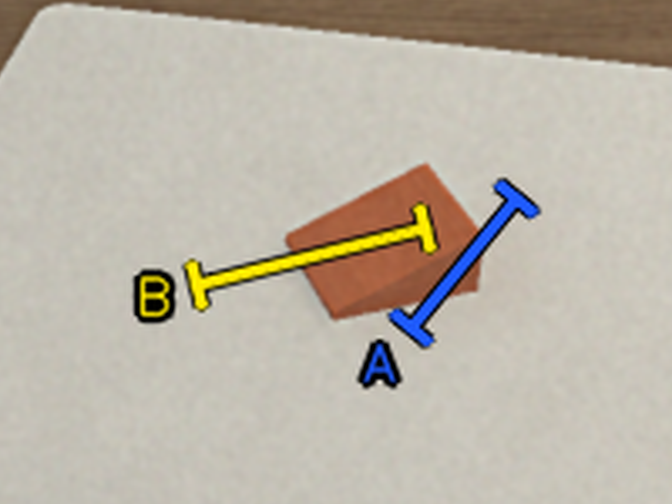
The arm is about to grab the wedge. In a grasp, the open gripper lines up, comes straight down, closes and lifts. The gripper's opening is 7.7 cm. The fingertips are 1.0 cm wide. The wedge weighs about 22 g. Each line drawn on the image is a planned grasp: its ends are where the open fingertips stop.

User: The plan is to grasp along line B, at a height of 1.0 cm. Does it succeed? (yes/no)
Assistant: no
